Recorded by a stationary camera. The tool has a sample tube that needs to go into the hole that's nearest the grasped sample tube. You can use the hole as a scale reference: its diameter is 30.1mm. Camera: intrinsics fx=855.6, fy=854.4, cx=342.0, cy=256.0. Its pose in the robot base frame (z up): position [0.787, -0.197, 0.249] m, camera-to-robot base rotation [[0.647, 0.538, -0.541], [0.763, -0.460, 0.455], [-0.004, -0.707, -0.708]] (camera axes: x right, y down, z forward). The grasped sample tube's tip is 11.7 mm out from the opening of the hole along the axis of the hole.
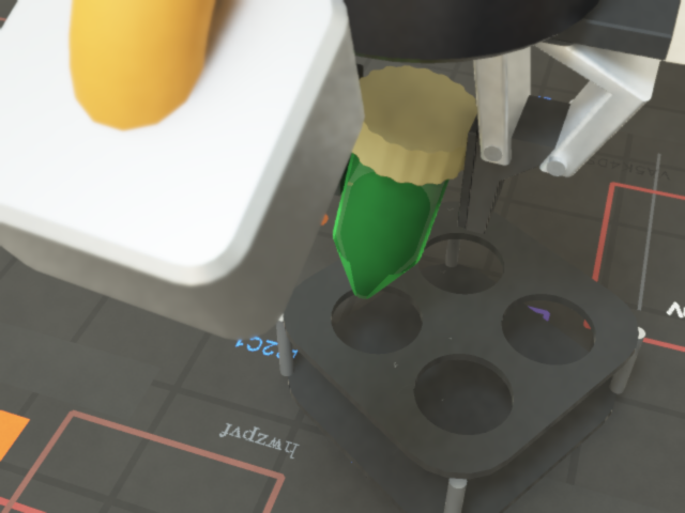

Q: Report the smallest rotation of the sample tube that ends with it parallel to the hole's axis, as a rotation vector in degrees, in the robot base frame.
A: [5, -9, 0]
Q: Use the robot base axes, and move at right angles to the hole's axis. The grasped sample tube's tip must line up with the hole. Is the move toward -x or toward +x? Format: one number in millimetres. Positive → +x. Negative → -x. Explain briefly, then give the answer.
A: Move to the right ≈ 4.6 mm, along [0.68, 0.73, 0.00]
Move further from the camera ≈ -1.3 mm, along [-0.73, 0.68, 0.00]
x: 4.6 × 0.68 + -1.3 × -0.73 = 4.1 mm
Final answer: +4.1
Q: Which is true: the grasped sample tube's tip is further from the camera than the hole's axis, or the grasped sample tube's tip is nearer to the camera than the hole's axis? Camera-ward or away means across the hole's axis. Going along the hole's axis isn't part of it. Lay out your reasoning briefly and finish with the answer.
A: Tip at [363, 290], hole at [376, 317]
Gap along the axis ≈ 11.7 mm
Pushed straight in, it lands at [362, 314]
Its miss has a component of 2.9 px further from the camera
Scale that way ≈ 2.31 px/mm
Offset = 2.9 / 2.31 = 1.3 mm
Final answer: further
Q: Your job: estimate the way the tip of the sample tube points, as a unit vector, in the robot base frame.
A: [-0.16, -0.09, -0.98]
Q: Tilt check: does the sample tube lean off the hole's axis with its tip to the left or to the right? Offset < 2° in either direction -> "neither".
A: left
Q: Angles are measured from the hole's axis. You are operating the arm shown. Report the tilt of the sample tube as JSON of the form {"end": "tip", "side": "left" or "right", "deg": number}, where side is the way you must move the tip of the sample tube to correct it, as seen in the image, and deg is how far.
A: {"end": "tip", "side": "right", "deg": 10}
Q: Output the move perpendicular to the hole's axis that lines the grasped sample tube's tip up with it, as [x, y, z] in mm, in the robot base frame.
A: [4.1, 2.5, 0.0]
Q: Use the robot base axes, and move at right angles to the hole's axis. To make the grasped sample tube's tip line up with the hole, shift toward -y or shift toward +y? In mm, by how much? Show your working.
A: Move to the right ≈ 4.6 mm, along [0.68, 0.73, 0.00]
Move further from the camera ≈ -1.3 mm, along [-0.73, 0.68, 0.00]
y: 4.6 × 0.73 + -1.3 × 0.68 = 2.5 mm
Final answer: 2.5 mm +y
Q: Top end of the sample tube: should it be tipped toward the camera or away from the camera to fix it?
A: away
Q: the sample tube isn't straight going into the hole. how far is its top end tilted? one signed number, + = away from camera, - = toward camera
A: -3°
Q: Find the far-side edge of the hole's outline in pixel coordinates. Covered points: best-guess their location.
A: [377, 284]
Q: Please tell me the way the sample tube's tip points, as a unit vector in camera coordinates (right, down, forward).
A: [-0.17, 0.65, 0.74]
